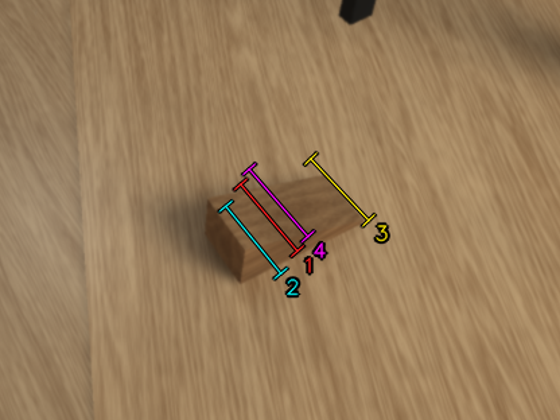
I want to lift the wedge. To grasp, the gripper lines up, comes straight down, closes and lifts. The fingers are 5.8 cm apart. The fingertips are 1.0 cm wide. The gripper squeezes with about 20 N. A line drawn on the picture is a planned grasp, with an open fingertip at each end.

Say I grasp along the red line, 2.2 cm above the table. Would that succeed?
Yes.
